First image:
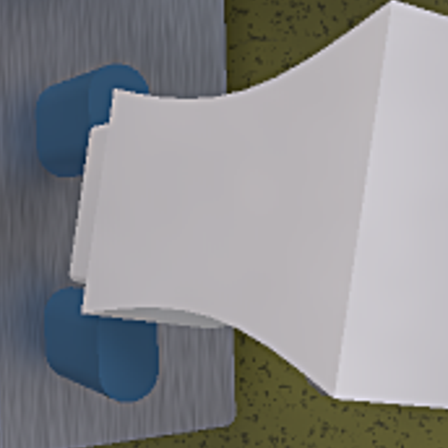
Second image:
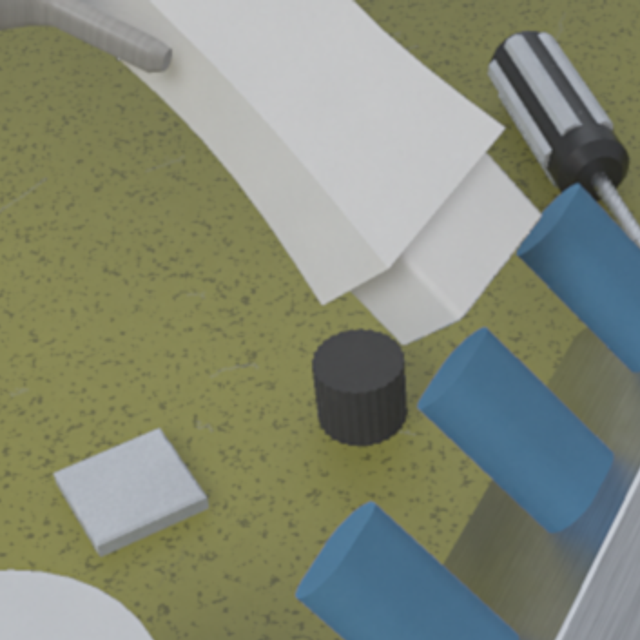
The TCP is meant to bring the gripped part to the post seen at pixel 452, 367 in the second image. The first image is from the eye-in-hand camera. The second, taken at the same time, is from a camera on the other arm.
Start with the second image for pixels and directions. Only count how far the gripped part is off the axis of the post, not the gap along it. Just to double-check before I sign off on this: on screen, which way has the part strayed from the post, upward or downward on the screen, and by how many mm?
Upward, 12 mm
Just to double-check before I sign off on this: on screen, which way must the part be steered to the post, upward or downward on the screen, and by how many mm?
Downward, 12 mm
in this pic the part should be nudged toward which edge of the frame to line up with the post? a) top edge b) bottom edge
b
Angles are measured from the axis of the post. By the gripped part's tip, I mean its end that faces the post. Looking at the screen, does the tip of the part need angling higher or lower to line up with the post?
Higher
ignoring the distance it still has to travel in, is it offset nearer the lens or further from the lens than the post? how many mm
further from the lens, 11 mm
